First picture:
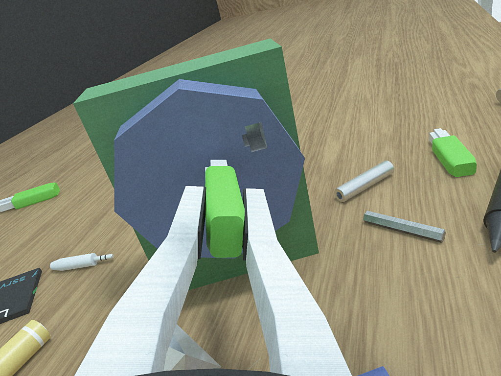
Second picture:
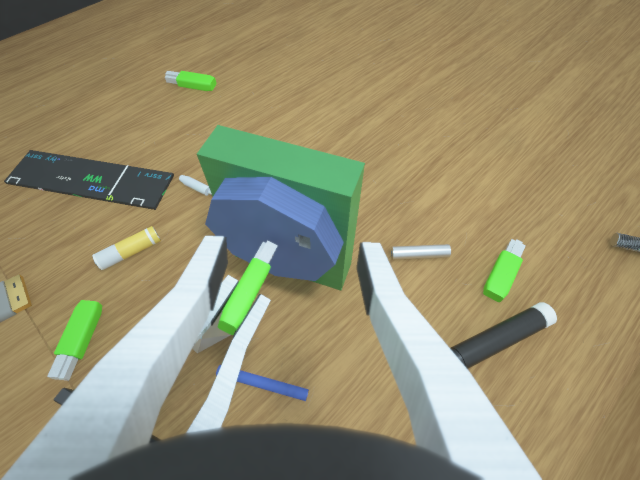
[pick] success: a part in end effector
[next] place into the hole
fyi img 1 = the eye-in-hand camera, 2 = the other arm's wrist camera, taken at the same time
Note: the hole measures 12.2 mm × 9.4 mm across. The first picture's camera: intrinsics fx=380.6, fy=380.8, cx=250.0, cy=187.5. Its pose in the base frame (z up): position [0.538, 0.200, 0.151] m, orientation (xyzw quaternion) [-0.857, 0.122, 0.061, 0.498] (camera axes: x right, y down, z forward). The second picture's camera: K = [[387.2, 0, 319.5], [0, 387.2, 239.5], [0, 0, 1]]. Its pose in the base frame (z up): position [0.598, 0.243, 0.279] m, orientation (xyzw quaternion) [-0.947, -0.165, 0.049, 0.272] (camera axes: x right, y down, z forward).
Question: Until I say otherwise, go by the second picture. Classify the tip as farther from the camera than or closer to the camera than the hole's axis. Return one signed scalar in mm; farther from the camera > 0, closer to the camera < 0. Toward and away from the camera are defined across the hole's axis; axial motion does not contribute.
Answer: 14
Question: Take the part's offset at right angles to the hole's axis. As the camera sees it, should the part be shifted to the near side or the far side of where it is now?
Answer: the near side
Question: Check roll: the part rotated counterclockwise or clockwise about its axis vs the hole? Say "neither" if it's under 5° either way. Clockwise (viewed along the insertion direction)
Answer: clockwise
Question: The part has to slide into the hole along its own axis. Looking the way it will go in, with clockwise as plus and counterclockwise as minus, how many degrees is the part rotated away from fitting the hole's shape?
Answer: +17°
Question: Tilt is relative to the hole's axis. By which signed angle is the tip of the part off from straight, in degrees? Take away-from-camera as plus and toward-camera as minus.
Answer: +6°
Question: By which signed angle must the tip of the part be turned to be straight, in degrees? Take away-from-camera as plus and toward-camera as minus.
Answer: -6°
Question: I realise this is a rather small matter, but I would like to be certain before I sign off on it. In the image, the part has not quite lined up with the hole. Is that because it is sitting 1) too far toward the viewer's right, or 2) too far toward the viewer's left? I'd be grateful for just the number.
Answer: 2
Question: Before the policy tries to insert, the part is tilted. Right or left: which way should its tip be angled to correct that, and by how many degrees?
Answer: Left, 2 degrees
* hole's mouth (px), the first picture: (256,137)
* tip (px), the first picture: (218,172)
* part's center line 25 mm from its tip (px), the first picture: (221,196)
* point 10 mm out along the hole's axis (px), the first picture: (260,146)
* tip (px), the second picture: (270,247)
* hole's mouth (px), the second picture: (304,241)
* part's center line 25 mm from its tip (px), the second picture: (252,280)
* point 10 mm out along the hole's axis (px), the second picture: (298,255)
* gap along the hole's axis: 6 mm
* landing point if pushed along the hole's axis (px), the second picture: (274,239)
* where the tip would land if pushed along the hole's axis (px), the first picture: (217,166)
